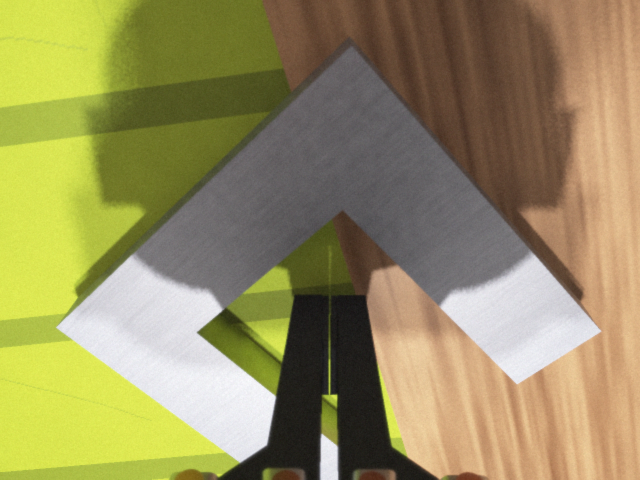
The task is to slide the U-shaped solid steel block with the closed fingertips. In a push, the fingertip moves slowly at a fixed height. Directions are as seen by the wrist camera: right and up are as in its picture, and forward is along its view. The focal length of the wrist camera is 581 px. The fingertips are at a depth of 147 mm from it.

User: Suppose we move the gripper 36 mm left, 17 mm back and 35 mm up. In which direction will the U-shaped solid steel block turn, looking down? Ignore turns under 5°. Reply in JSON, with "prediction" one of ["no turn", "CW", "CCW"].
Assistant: {"prediction": "no turn"}

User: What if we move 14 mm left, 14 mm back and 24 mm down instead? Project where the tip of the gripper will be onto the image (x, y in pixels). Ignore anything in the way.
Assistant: (269, 431)

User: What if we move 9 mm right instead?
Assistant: (365, 319)

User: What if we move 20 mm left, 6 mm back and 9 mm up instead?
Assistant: (248, 286)
